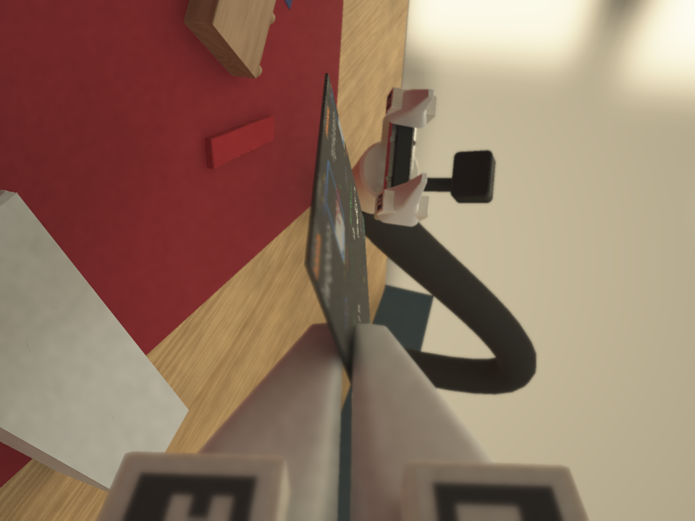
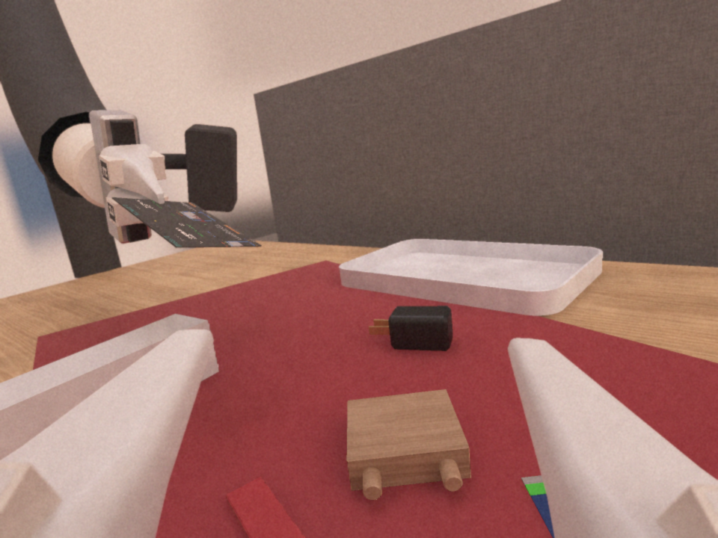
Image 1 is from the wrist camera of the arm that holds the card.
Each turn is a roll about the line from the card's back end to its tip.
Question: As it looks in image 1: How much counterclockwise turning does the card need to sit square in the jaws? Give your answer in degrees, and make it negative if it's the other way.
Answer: -13.5

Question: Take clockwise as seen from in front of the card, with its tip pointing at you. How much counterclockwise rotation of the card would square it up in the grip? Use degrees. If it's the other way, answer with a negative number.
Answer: +13.5
